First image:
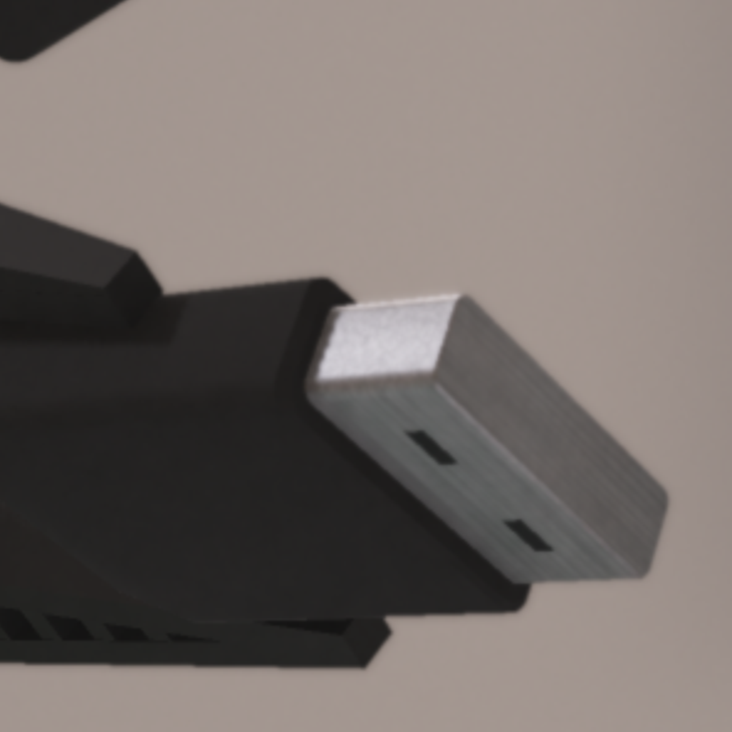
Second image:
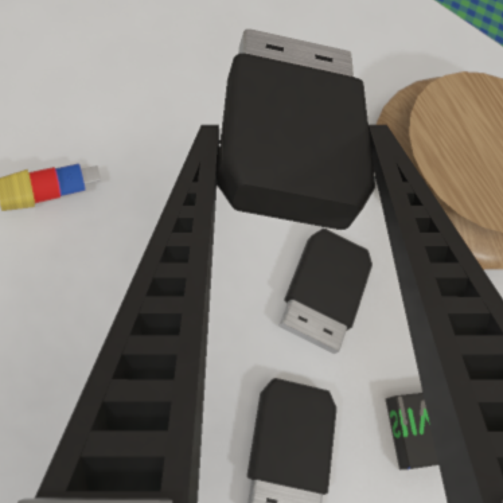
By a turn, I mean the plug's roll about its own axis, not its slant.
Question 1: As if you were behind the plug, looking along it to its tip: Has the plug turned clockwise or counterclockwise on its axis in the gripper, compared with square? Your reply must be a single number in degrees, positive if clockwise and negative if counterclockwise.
14
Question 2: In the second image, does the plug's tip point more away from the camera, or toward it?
away
